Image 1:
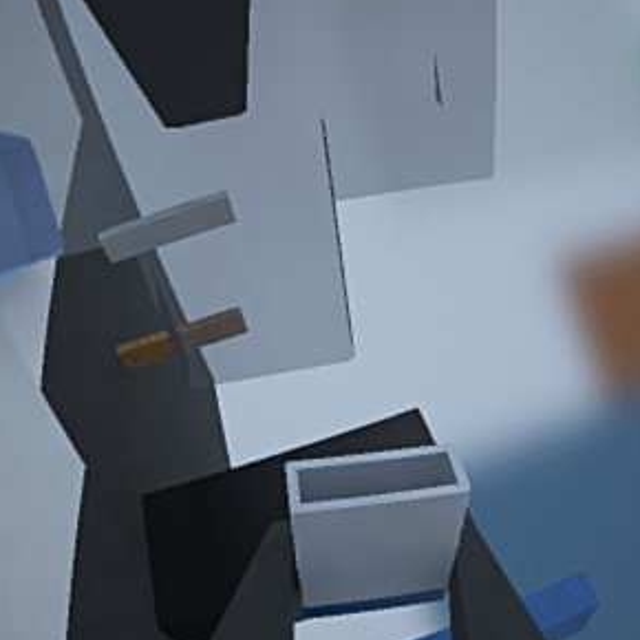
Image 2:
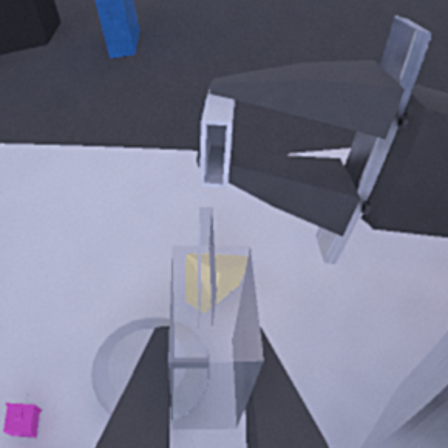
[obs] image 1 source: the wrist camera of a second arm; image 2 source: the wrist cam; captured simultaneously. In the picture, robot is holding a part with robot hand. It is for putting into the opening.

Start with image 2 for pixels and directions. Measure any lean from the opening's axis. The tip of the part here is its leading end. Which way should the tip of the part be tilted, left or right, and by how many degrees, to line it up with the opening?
Right, 8 degrees

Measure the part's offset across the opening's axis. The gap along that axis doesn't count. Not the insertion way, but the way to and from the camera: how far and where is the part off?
11 mm too far from the camera

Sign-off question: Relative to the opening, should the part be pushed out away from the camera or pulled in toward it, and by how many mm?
In toward the camera, 11 mm

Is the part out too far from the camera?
Yes

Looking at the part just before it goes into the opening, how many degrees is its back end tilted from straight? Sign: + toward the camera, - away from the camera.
-6°
